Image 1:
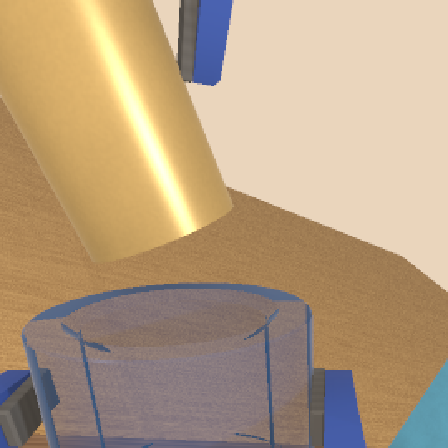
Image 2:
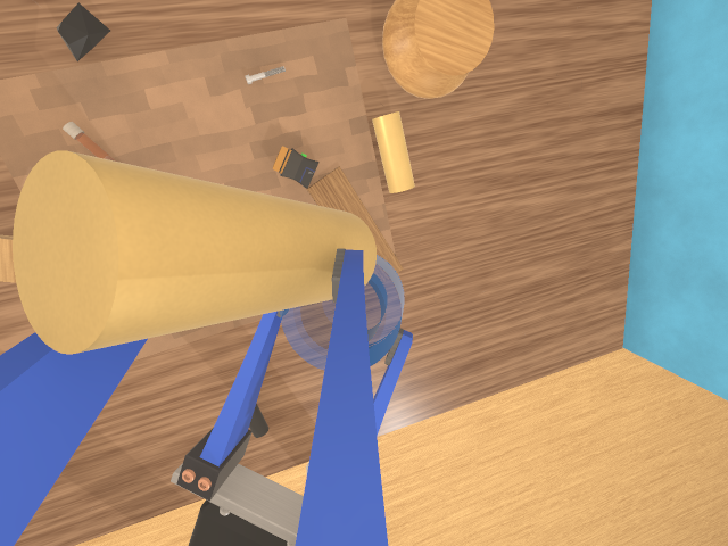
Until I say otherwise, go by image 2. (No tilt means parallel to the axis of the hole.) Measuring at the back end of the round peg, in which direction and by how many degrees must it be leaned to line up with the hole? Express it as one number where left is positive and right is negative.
-18.6°
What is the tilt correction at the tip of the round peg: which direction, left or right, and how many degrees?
Left, 18.6°
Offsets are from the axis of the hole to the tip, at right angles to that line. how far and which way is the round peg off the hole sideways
2 mm right
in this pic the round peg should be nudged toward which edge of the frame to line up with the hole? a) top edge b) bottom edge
b
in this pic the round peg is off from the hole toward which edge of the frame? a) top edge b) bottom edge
a
